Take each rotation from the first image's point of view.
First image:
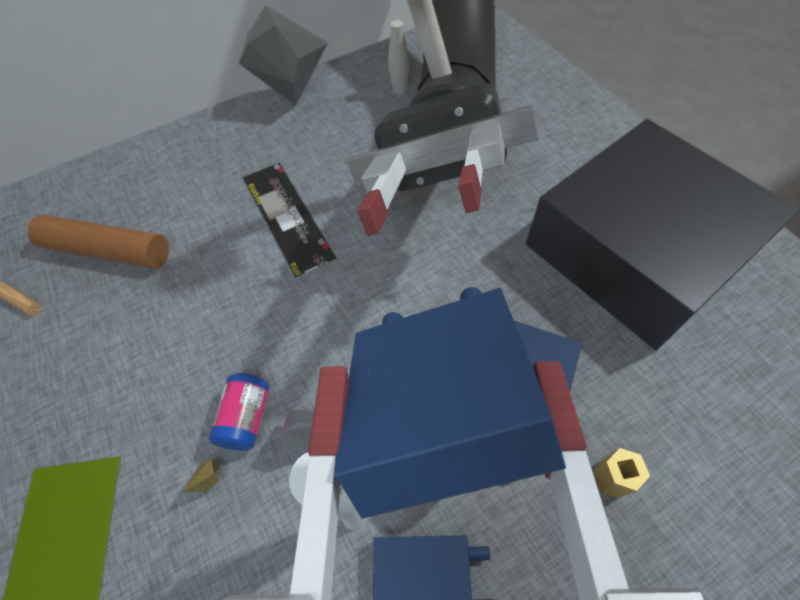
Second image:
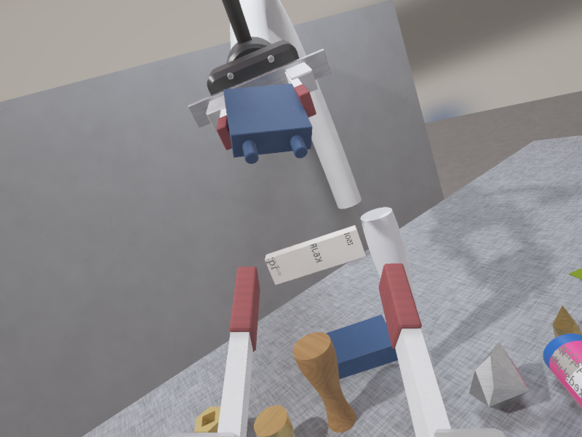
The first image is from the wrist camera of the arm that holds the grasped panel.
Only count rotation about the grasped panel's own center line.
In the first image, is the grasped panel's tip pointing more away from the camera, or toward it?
away
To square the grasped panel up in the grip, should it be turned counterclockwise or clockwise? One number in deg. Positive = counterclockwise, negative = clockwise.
-18.4
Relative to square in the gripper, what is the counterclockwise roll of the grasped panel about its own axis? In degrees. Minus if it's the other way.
+18.4
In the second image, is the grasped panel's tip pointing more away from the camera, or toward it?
toward
